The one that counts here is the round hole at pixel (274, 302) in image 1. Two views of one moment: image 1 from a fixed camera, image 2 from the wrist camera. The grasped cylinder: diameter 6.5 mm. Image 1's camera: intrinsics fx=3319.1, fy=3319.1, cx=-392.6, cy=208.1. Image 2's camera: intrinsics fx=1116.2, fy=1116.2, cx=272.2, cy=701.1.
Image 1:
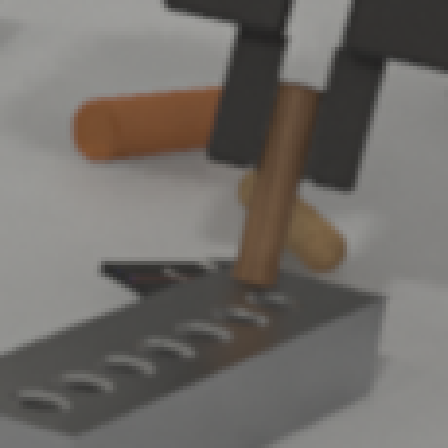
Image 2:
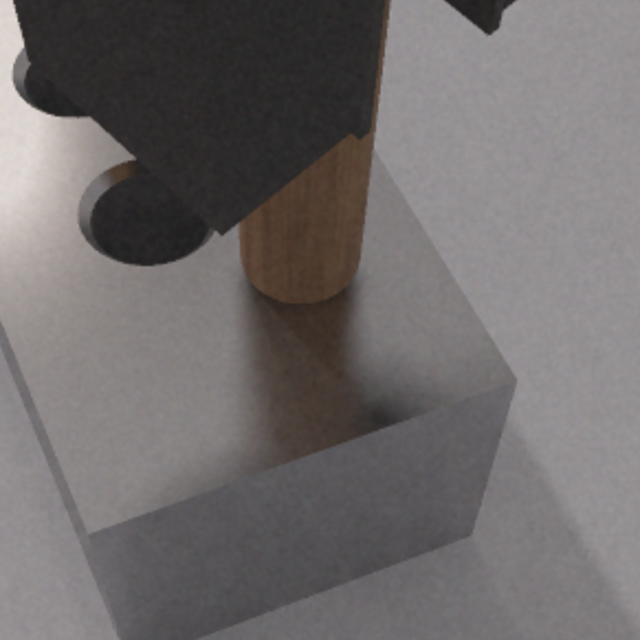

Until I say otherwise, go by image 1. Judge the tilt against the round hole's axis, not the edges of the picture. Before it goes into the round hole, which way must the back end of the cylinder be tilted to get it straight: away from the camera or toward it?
The back end must be tilted 5° toward the camera.
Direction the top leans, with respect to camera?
Away from the camera.
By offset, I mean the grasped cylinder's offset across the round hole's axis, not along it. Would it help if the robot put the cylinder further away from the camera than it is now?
No
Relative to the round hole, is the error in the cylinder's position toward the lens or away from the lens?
Away from the lens
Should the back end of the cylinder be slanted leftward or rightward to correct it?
It should be slanted leftward.
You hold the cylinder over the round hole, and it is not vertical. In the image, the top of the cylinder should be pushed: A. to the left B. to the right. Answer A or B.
A
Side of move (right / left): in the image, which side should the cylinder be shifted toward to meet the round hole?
Right
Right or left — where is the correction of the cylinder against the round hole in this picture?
Right
